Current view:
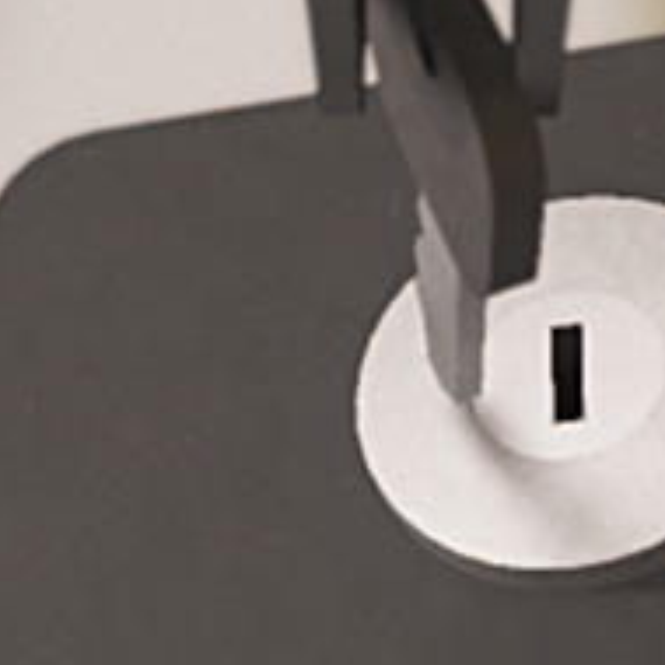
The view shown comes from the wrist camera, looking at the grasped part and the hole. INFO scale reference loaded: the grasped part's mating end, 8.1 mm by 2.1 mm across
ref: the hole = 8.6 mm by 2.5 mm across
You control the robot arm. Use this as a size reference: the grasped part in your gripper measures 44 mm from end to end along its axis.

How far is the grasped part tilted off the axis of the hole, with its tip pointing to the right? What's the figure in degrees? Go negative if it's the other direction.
-11.1

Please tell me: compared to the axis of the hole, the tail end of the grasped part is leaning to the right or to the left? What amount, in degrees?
Right, 11.1°
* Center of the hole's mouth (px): (567, 373)
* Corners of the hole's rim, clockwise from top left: (549, 326), (583, 321), (586, 421), (551, 426)

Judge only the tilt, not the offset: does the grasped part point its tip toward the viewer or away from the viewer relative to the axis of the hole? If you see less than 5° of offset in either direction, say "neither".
Away

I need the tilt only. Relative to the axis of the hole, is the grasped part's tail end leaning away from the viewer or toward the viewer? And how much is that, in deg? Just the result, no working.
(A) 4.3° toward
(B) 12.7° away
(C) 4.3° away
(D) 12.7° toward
D
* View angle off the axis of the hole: 35.3°

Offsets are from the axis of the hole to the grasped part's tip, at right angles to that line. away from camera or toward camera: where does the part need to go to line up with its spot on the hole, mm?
toward camera, 2.9 mm

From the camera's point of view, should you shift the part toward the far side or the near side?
The near side
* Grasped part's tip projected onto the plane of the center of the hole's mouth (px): (454, 384)

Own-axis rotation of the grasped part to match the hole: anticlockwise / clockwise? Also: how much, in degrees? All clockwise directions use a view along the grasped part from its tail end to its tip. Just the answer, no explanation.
Clockwise, 21.4°

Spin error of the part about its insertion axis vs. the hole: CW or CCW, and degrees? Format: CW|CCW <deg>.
CCW 21.4
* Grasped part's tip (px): (447, 368)
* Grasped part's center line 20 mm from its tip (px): (448, 228)
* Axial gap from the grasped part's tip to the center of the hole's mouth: 0.21 cm
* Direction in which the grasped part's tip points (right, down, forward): [0.00, 0.37, 0.93]
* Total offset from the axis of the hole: 0.83 cm
